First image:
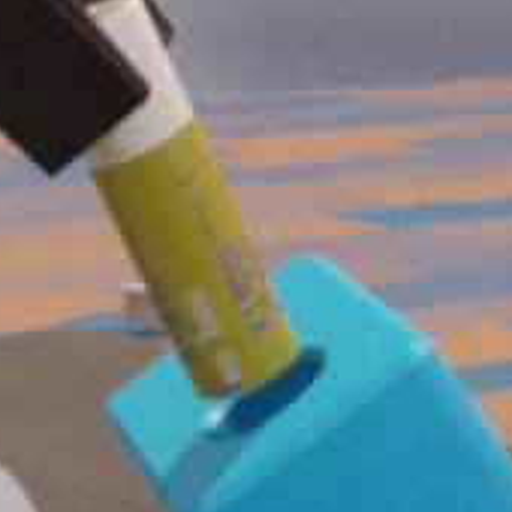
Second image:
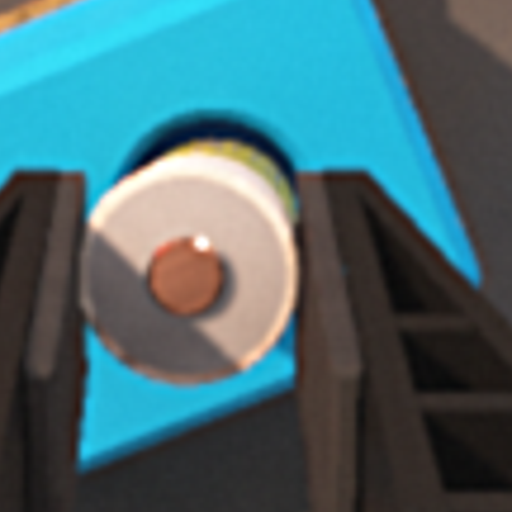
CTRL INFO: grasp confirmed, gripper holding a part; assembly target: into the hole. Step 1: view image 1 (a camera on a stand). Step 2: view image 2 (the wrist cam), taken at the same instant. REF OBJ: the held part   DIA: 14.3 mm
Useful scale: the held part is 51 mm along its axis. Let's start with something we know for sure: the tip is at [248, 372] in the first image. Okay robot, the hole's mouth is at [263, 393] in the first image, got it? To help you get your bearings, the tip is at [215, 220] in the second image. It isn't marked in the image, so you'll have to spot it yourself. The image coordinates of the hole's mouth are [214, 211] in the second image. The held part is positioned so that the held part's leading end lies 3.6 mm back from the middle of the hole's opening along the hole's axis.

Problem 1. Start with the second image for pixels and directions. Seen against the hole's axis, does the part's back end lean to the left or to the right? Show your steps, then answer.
Tip at [215, 220]
50 mm back along its center line: [186, 275]
If it were straight, that would be at [227, 402]
The difference has a component of 41.1 px to the left
At about 15.57 px/mm, that's 41.1 / 15.57 = 2.6 mm
Its back end leans asin(2.6 / 50) = 3° that way, so its tip points to the right
Answer: left
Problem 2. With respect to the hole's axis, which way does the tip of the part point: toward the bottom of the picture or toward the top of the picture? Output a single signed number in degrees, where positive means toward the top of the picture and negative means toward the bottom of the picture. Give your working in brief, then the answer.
Tip at [215, 220]
50 mm back along its center line: [186, 275]
If it were straight, that would be at [227, 402]
The difference has a component of 123.2 px toward the top of the picture
At about 15.05 px/mm, that's 123.2 / 15.05 = 8.2 mm
Its back end leans asin(8.2 / 50) = 9° that way, so its tip points toward the bottom of the picture
Answer: -9
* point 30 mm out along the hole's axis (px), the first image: [132, 211]
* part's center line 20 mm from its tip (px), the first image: [184, 237]
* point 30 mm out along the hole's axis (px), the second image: [220, 301]
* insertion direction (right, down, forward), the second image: [0.00, -0.15, 0.99]
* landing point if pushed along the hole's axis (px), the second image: [215, 211]
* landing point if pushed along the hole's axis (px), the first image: [263, 394]
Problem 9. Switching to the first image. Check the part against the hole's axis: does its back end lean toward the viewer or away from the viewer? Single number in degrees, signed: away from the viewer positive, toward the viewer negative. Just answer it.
0
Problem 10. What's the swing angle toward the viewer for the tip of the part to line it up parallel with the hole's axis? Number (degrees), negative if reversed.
0
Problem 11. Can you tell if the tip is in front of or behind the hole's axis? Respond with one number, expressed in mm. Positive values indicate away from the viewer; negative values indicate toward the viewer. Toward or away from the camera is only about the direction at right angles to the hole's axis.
0.0
